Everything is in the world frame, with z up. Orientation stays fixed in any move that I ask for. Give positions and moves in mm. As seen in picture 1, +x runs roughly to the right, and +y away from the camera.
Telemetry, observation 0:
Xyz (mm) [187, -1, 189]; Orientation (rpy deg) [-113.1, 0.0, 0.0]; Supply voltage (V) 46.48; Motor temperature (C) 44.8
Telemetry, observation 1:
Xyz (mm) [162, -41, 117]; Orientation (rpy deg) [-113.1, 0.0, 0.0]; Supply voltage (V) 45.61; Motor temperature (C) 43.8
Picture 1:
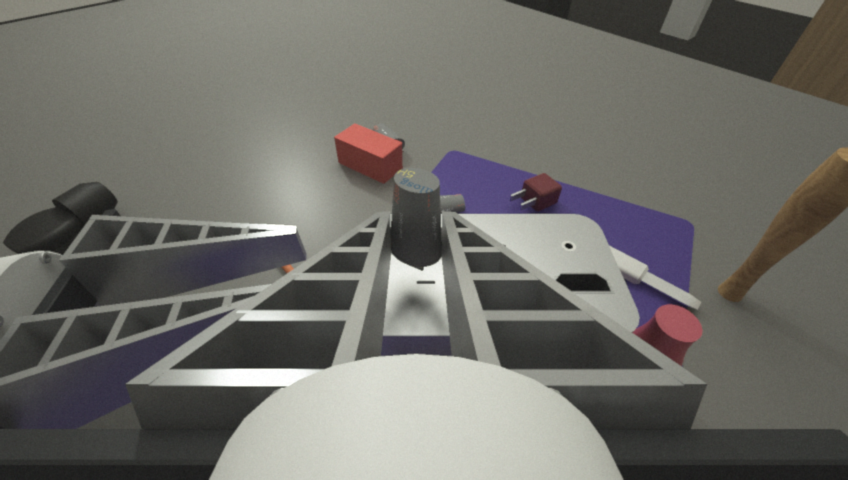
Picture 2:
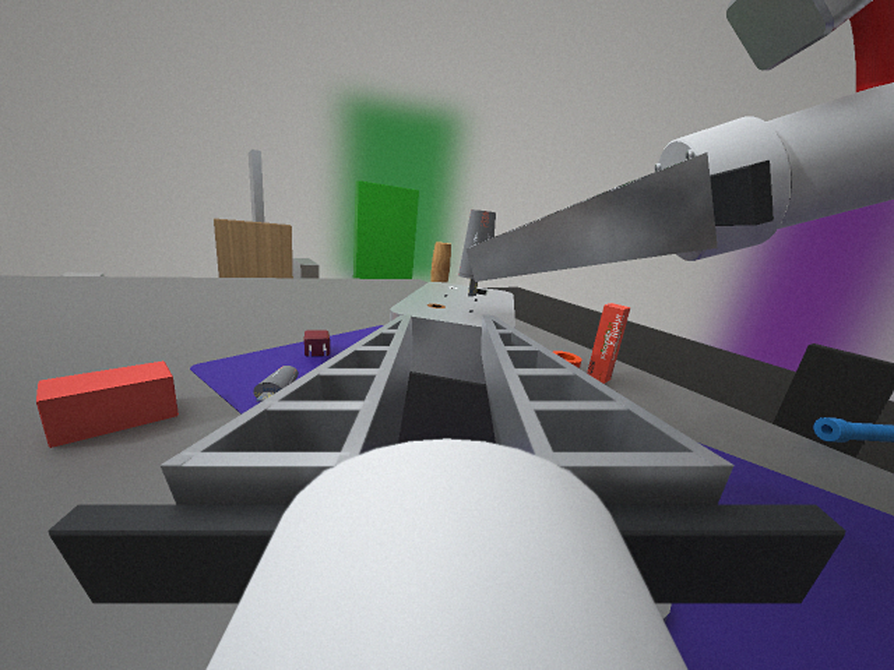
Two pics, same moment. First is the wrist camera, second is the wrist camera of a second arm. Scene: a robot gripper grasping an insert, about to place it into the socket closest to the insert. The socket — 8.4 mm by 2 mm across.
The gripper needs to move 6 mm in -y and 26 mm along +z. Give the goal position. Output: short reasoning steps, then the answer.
Now at [162, -41, 117]
Move by [0, -6, 26]
x: 162 + 0 = 162
y: -41 - 6 = -47
z: 117 + 26 = 143
=> [162, -47, 143]

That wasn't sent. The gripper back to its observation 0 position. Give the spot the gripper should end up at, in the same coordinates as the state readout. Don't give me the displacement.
[187, -1, 189]
